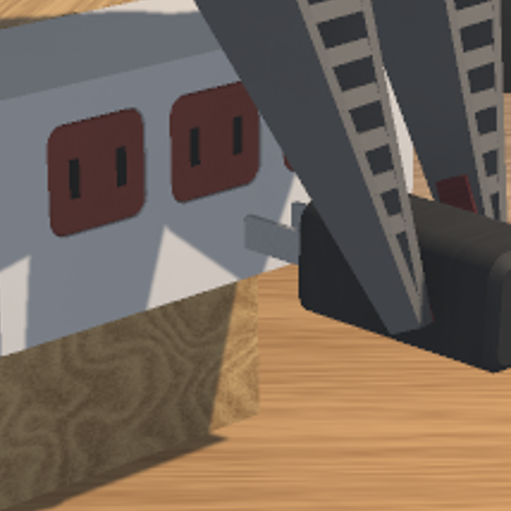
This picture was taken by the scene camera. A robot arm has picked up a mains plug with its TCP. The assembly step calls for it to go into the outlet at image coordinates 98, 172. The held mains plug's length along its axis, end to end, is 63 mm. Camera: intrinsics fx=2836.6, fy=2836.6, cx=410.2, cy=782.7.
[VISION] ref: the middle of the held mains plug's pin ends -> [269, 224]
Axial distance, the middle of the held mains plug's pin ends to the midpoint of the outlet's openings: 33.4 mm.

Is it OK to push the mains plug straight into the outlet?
Not yet. Swing the mains plug's rear end 3° toward the top of the picture, pivoting on its tip. Shift the mains plug 2 mm toward the top of the picture and 13 mm nearer to the camera. Then slide it straight in.
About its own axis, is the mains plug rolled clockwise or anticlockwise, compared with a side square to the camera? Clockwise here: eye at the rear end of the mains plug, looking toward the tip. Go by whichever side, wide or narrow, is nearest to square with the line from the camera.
Anticlockwise
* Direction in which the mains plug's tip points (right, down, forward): [-0.76, -0.34, 0.55]
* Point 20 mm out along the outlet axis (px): [174, 190]
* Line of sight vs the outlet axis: 47°
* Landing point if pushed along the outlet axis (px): [140, 193]
